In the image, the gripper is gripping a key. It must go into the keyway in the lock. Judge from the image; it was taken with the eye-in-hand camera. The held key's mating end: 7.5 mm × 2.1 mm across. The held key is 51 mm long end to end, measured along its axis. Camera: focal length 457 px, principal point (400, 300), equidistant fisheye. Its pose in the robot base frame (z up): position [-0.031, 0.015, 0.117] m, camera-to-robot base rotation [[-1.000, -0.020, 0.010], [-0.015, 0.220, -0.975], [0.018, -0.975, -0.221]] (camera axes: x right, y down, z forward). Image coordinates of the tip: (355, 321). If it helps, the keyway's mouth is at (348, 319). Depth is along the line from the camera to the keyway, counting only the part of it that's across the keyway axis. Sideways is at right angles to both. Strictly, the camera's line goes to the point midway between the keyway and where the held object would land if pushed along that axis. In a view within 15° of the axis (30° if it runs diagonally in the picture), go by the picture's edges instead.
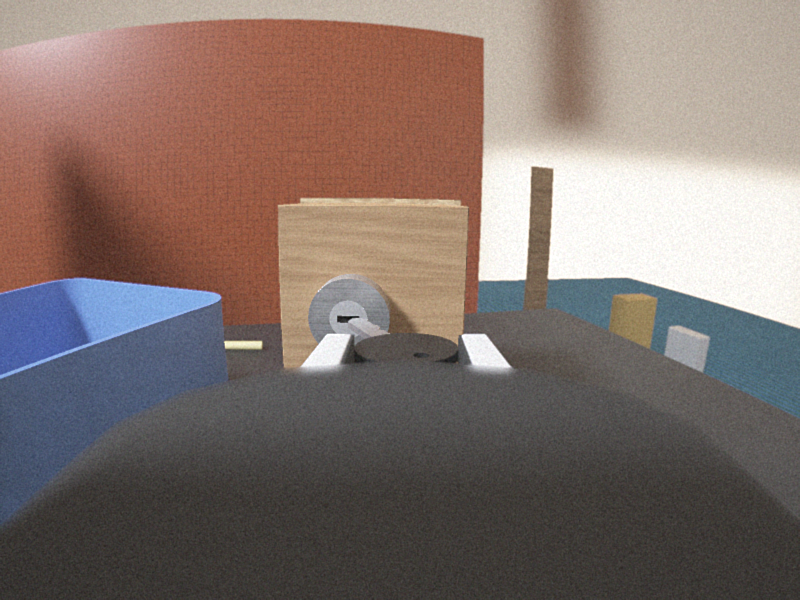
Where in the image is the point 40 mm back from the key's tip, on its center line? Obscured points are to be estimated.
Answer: (411, 355)

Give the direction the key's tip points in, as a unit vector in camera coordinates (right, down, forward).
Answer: [-0.44, -0.18, 0.88]

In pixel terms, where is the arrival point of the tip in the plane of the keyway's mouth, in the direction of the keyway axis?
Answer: (358, 314)

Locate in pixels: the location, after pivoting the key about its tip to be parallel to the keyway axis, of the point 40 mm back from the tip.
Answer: (338, 364)

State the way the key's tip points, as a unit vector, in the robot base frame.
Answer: [0.45, -0.89, -0.03]

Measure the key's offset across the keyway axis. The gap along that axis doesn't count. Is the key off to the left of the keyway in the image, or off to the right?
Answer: It's off to the right.

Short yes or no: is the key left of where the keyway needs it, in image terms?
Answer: No

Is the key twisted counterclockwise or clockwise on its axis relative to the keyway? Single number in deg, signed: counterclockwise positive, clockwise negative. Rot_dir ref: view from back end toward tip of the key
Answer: 1.0

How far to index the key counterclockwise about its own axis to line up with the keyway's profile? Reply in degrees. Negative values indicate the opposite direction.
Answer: -1.0

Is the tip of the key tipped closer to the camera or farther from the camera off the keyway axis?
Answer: farther

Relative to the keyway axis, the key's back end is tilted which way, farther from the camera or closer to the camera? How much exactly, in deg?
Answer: closer, 13.1°

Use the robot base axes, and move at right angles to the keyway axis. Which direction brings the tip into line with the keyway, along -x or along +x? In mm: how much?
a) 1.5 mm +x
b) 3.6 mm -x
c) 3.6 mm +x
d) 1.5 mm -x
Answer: c

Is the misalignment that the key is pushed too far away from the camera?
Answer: No

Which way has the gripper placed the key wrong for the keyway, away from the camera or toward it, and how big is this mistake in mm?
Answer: Toward the camera, 3.2 mm.

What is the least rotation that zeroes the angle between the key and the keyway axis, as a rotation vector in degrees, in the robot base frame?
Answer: [-2, 0, -27]

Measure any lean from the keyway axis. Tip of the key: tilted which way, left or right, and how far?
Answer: 23.6° to the left

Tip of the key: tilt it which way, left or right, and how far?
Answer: 23.6° to the right
